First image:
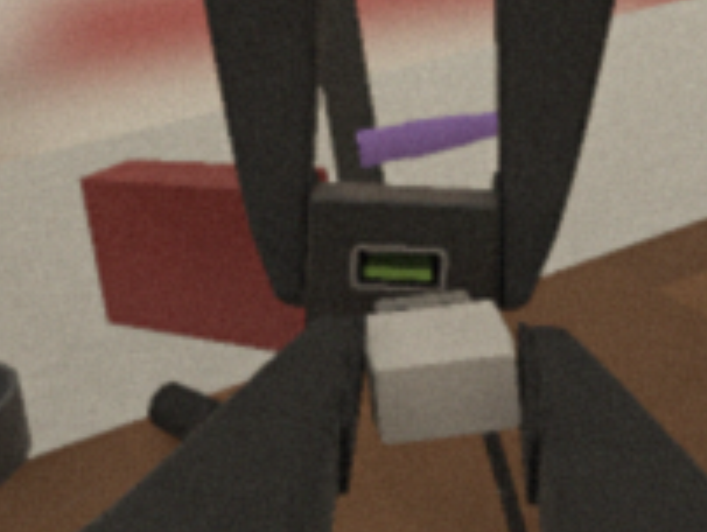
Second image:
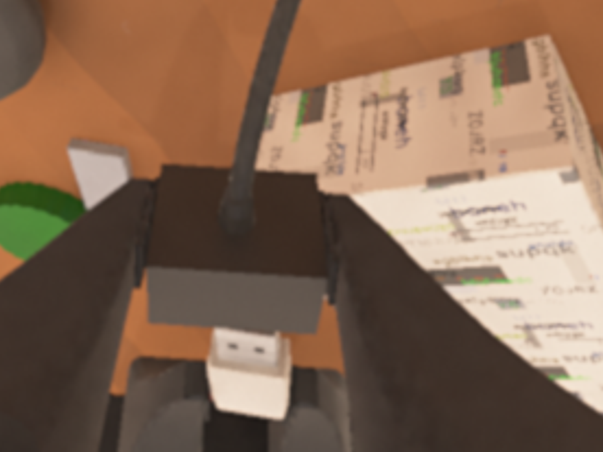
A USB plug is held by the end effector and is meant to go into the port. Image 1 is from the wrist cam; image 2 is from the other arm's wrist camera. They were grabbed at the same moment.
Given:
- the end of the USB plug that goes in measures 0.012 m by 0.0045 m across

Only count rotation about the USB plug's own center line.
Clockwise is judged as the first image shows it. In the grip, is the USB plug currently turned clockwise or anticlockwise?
Anticlockwise
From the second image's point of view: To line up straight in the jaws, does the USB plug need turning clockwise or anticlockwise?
Anticlockwise
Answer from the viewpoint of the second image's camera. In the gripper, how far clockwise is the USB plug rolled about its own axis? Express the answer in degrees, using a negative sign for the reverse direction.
8
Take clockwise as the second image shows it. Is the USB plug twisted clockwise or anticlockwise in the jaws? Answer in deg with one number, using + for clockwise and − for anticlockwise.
8
